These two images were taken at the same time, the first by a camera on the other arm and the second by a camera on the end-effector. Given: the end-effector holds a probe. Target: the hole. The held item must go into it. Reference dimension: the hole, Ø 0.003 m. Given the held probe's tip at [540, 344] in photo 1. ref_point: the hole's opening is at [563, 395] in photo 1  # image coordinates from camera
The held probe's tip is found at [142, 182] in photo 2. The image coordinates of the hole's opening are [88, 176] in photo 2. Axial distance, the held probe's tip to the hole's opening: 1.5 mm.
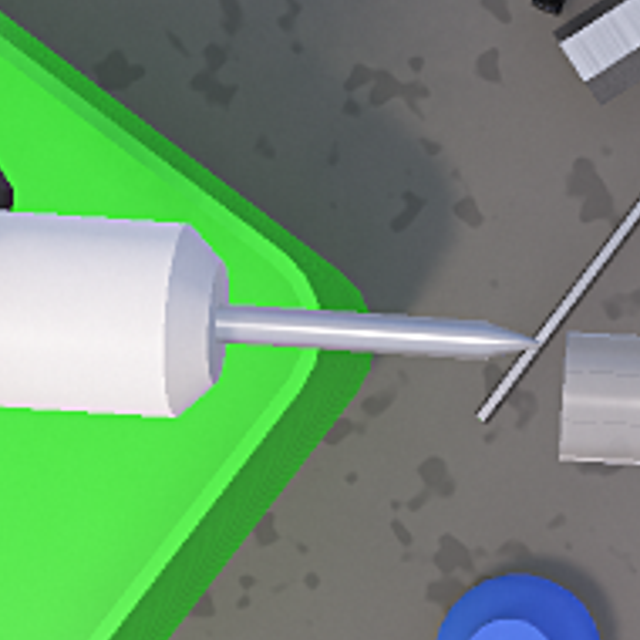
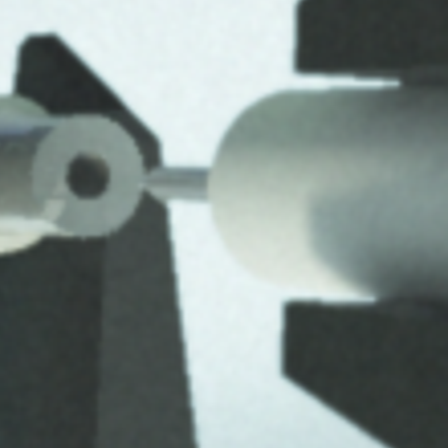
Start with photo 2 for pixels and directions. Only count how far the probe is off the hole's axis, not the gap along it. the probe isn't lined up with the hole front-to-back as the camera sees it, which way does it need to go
forward, toward the camera
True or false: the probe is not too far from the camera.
False
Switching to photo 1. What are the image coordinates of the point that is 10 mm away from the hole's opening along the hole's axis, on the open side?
[388, 385]
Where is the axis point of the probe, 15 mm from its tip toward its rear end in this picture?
[276, 326]
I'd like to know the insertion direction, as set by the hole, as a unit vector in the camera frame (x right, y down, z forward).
[0.99, 0.06, 0.09]
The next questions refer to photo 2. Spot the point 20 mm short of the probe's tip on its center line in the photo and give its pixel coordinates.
[296, 188]
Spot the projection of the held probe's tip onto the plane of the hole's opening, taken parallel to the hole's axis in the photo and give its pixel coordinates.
[132, 181]
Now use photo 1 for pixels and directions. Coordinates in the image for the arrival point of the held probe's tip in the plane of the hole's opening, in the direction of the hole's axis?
[566, 345]
